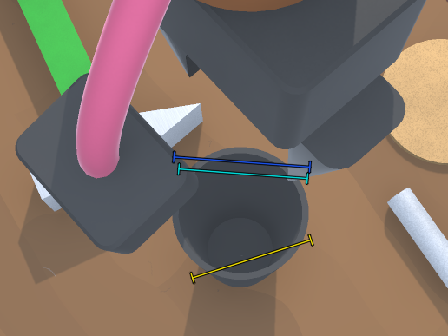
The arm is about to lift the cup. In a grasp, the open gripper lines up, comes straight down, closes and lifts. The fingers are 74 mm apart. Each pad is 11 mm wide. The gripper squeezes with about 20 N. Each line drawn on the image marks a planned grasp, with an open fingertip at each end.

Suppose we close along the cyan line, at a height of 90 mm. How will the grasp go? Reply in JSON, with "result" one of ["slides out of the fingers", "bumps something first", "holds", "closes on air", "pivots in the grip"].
{"result": "slides out of the fingers"}
